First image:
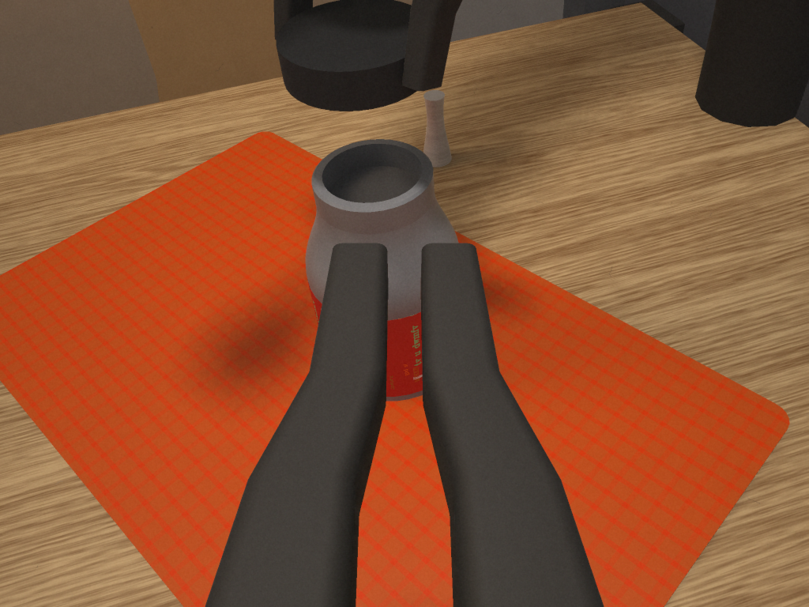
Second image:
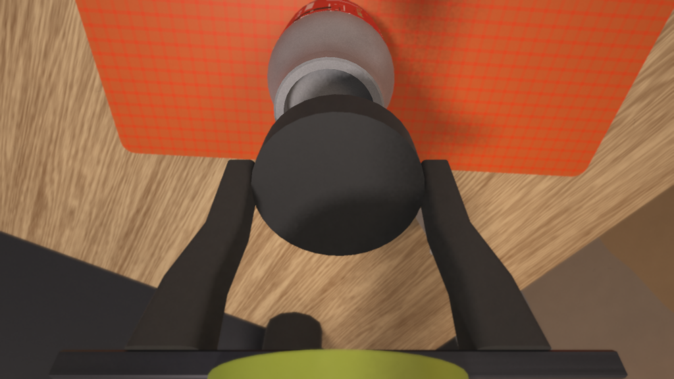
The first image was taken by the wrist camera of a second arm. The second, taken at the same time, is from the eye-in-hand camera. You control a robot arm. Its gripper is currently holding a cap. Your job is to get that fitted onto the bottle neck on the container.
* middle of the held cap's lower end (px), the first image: (358,70)
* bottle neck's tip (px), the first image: (371,171)
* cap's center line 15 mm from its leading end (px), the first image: (353,34)
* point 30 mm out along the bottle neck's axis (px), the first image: (364,109)
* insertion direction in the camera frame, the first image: [0.07, 0.70, 0.71]
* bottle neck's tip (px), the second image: (329,115)
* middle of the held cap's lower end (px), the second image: (338,169)
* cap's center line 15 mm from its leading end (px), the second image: (337,192)
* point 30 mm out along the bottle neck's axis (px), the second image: (327,144)
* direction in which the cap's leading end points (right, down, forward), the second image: [0.02, -0.56, 0.83]
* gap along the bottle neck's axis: 44.0 mm
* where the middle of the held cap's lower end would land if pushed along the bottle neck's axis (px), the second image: (338,122)
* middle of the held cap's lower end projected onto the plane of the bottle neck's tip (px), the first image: (370,164)
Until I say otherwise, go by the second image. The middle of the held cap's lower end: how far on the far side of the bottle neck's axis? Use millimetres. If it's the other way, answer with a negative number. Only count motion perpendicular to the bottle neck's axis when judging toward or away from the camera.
3.5
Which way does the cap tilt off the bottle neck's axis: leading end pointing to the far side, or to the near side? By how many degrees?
far side, 1 deg
